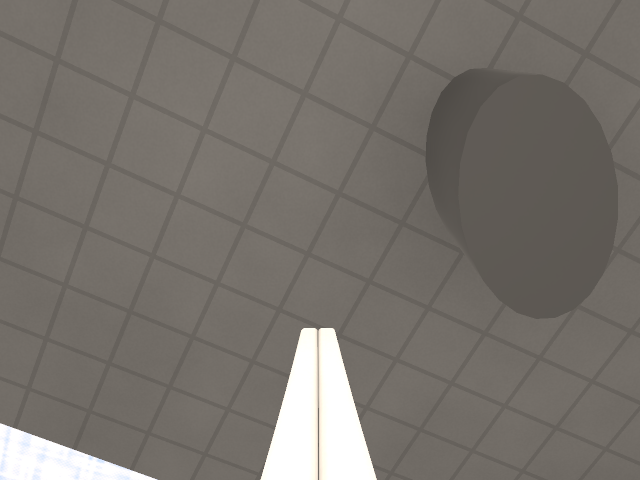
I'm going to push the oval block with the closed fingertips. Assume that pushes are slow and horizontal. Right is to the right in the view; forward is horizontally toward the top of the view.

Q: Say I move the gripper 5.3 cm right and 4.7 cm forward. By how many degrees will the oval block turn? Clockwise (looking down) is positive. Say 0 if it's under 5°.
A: 0

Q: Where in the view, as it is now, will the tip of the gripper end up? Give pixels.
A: (529, 177)

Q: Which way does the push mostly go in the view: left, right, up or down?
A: right

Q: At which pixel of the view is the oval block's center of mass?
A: (510, 186)

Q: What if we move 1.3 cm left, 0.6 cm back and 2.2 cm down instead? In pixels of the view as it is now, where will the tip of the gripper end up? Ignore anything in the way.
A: (277, 322)
